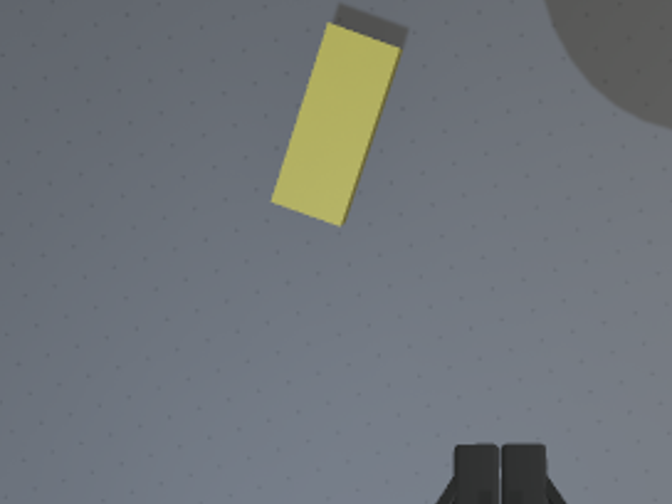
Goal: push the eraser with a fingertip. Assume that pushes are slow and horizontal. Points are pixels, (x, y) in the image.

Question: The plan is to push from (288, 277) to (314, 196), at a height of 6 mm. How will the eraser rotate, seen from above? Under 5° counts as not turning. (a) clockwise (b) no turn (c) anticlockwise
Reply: b
